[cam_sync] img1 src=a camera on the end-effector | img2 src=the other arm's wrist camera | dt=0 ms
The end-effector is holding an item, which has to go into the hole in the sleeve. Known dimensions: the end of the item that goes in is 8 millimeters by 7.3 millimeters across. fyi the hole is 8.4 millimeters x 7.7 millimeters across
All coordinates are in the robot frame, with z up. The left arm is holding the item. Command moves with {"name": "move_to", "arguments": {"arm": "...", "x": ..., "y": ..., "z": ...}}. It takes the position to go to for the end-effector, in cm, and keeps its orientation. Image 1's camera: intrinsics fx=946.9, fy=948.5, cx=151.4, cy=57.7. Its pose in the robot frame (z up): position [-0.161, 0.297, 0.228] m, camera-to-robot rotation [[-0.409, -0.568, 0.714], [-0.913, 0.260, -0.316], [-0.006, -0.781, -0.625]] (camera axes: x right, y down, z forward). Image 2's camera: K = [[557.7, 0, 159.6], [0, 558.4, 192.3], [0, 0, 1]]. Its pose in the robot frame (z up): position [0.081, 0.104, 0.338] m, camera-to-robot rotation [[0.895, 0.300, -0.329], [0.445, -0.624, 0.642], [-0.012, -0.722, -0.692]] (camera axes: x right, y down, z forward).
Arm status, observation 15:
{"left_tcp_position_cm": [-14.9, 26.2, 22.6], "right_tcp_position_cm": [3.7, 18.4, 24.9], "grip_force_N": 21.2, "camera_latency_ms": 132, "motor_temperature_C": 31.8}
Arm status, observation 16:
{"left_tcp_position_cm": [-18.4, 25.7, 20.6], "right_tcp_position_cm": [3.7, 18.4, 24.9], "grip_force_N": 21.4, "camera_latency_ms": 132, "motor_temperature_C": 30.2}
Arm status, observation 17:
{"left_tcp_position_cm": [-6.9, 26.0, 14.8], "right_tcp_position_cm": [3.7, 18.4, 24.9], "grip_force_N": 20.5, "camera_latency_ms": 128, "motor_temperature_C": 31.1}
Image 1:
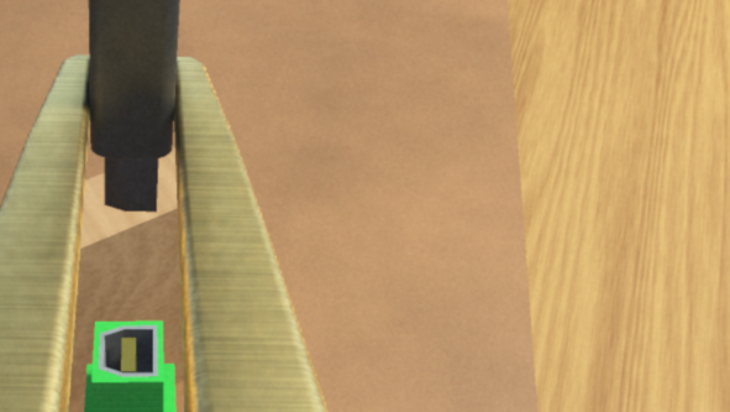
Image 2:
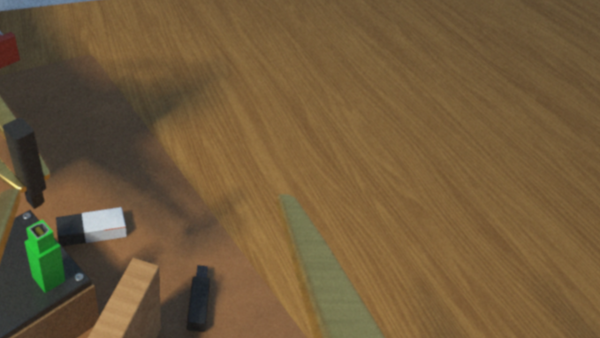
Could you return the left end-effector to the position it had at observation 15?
{"name": "move_to", "arguments": {"arm": "left", "x": -14.9, "y": 26.2, "z": 22.6}}
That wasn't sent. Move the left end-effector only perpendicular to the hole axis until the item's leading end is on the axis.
{"name": "move_to", "arguments": {"arm": "left", "x": -7.3, "y": 26.2, "z": 14.8}}
